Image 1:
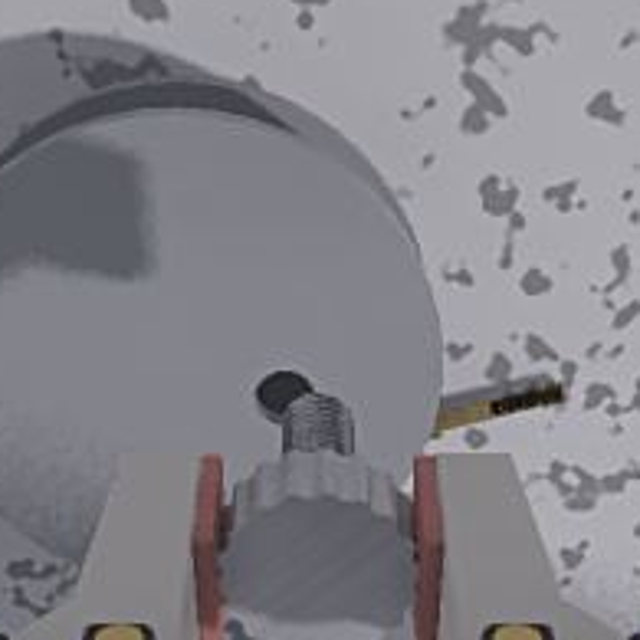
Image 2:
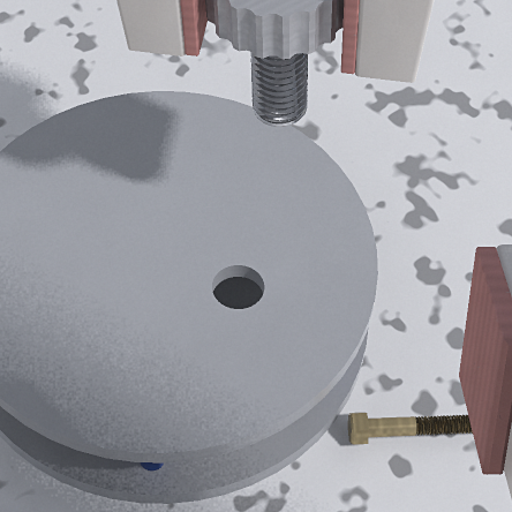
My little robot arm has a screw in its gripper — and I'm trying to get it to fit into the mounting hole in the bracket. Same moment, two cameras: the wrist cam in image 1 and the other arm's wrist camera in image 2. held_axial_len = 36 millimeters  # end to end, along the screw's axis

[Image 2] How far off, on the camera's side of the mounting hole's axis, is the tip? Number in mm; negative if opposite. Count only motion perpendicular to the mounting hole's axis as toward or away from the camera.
-14.7
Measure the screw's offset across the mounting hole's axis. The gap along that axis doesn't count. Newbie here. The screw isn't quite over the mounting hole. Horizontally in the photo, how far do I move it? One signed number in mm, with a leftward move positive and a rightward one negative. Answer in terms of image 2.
+6.1 mm
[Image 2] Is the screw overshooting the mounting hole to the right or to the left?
right
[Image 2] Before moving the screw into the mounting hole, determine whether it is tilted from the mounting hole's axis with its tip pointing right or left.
right
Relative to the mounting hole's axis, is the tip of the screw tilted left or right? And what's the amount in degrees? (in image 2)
right, 3°
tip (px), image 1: [318, 422]
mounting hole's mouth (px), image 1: [284, 398]
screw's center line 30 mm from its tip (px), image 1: [318, 550]
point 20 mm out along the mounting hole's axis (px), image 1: [287, 458]
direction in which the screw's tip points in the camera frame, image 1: [0.00, -0.59, 0.80]
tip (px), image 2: [279, 106]
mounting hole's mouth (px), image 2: [238, 286]
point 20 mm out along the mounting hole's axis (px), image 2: [240, 227]
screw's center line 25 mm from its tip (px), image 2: [278, 7]
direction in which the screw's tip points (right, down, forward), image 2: [0.05, 0.49, 0.87]
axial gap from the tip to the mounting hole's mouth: 36.7 mm
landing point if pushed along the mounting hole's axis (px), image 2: [272, 227]
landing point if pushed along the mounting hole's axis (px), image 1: [308, 312]
